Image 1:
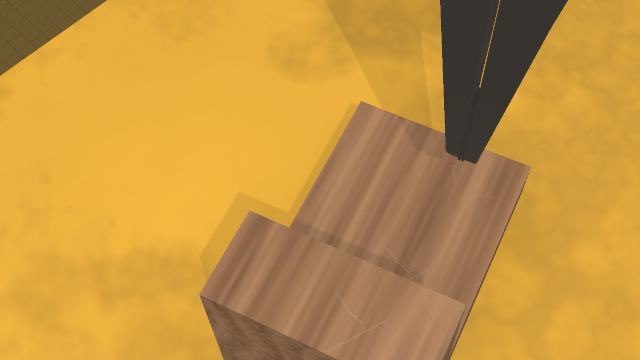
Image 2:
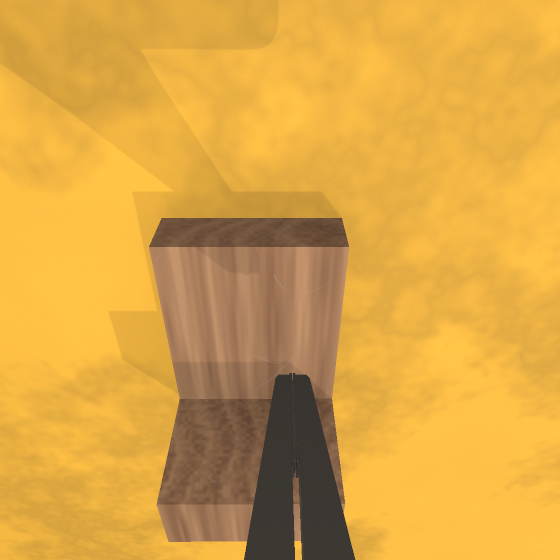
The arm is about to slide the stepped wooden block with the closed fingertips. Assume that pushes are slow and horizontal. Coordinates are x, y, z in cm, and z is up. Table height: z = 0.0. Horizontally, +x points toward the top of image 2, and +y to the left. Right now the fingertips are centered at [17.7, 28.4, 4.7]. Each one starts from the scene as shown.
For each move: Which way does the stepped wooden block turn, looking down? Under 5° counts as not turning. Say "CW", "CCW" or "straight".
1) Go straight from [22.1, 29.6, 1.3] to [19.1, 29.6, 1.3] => straight
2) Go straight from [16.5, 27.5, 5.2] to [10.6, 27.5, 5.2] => CW
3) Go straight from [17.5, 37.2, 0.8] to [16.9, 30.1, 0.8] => CW
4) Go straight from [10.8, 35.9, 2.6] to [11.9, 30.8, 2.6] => CCW
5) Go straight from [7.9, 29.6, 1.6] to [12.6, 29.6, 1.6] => straight
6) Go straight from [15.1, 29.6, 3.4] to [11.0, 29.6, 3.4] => straight
